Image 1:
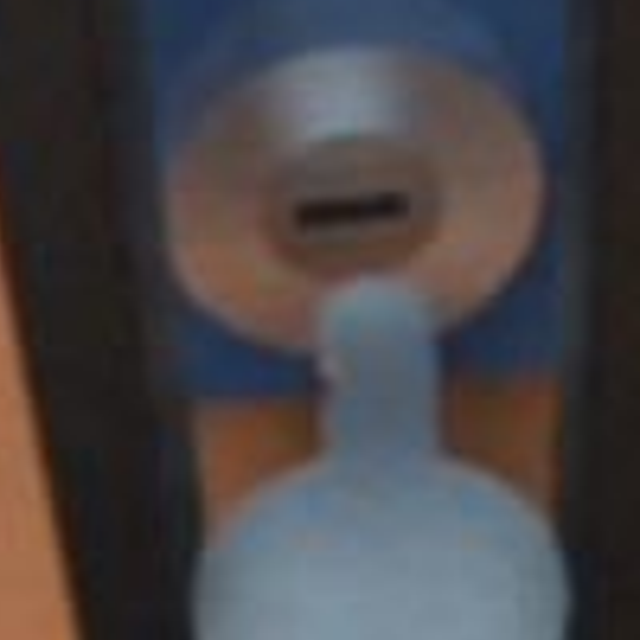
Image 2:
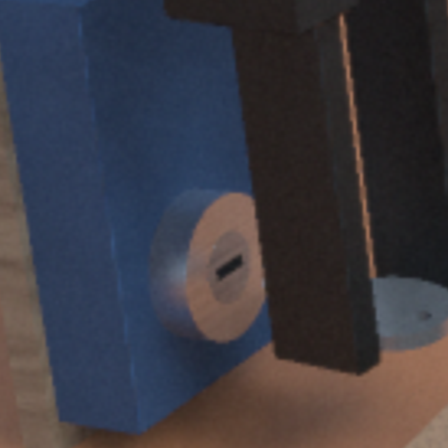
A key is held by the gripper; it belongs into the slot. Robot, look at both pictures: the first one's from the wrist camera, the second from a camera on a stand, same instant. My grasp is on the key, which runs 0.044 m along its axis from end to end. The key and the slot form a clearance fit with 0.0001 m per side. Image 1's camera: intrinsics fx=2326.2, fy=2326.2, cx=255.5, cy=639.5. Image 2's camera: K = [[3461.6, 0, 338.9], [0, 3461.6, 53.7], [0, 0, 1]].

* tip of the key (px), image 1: (373, 288)
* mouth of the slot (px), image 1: (352, 209)
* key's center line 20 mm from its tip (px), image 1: (377, 488)
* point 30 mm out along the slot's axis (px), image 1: (396, 471)
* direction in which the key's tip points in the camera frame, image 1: [0.02, -0.81, 0.59]
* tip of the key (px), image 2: (267, 275)
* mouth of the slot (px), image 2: (229, 267)
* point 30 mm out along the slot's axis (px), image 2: (355, 283)
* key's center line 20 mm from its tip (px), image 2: (346, 300)
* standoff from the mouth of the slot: 8.5 mm
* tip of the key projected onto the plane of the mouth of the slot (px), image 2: (232, 271)
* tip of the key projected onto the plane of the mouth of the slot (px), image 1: (361, 220)

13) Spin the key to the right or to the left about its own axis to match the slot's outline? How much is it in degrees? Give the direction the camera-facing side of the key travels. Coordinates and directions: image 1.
0°

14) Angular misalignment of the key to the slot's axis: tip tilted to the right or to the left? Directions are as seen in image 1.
right

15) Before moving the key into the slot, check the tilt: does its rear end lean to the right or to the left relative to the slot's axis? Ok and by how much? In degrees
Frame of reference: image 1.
left, 6°

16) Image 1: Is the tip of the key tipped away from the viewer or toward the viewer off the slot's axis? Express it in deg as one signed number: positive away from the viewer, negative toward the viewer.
-5

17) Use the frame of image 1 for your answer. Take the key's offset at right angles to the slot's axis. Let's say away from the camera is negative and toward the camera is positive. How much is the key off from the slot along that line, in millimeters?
-1.2 mm

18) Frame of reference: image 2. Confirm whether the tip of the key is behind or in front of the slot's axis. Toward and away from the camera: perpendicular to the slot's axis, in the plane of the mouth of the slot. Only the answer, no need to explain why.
behind
